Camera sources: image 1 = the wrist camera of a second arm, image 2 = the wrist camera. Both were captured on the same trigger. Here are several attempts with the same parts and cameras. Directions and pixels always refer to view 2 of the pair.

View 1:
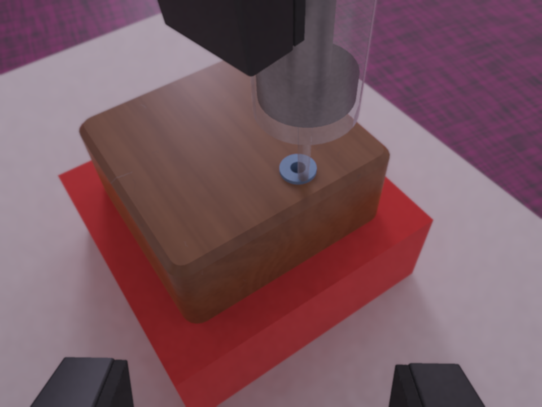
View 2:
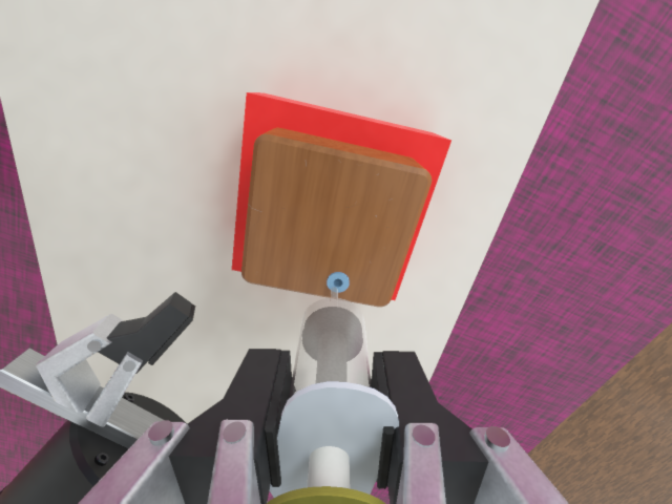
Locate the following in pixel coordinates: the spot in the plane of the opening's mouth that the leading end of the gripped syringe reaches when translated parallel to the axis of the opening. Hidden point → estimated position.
(334, 289)

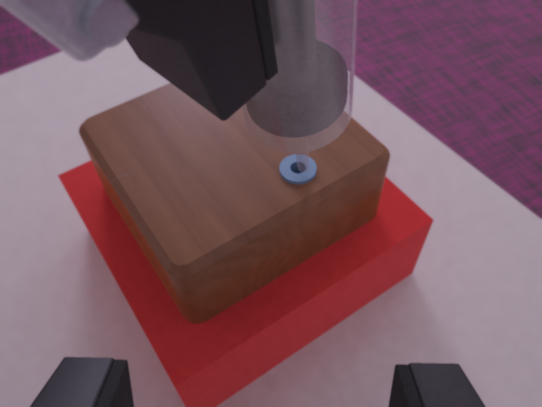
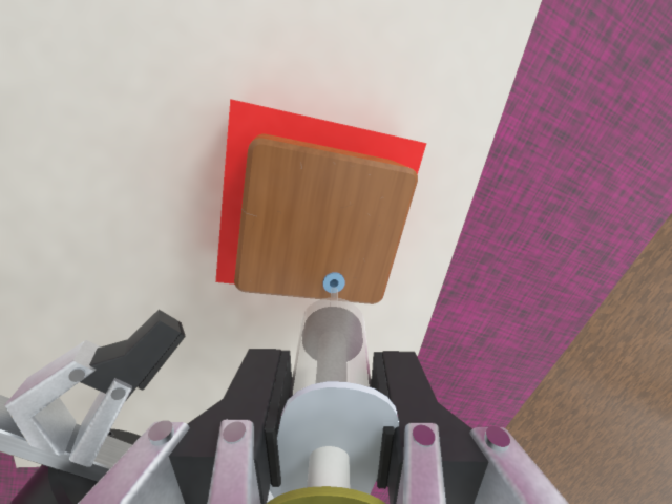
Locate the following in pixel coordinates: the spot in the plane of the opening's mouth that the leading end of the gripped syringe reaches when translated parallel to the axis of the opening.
(333, 287)

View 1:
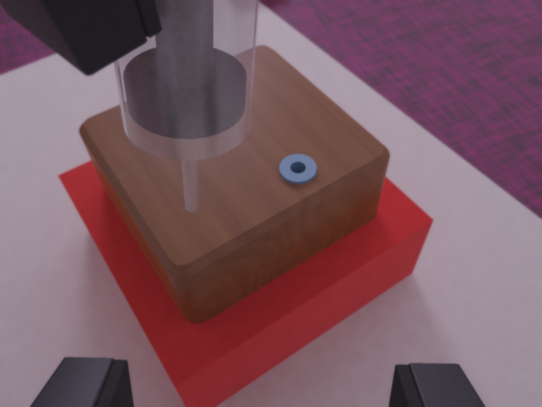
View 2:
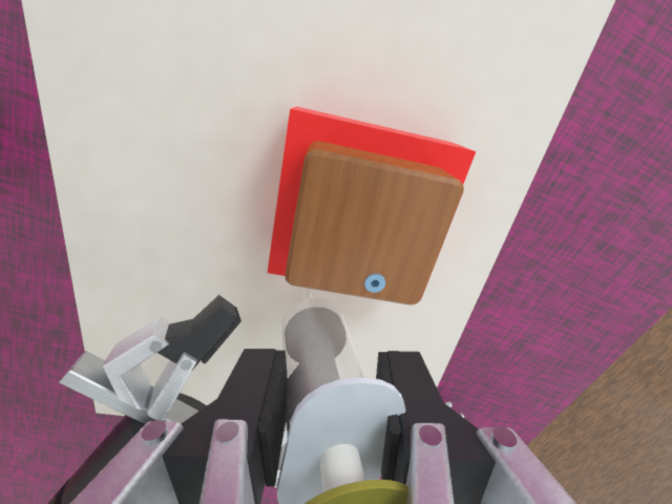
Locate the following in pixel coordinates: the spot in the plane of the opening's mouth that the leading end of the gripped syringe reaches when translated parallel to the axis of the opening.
(307, 278)

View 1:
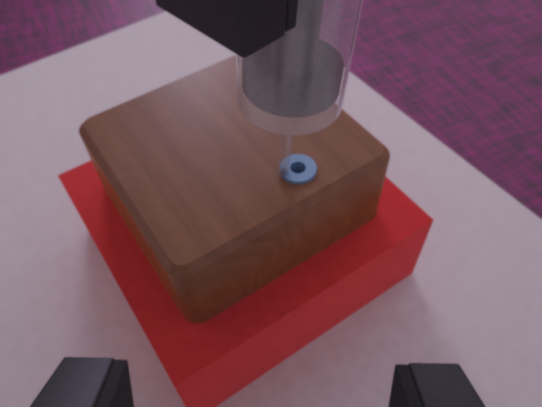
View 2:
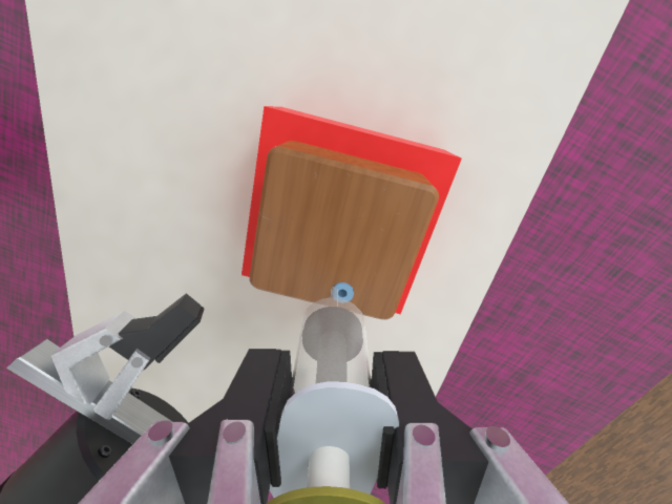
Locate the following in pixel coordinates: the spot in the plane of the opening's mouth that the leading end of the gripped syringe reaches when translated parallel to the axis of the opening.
(334, 289)
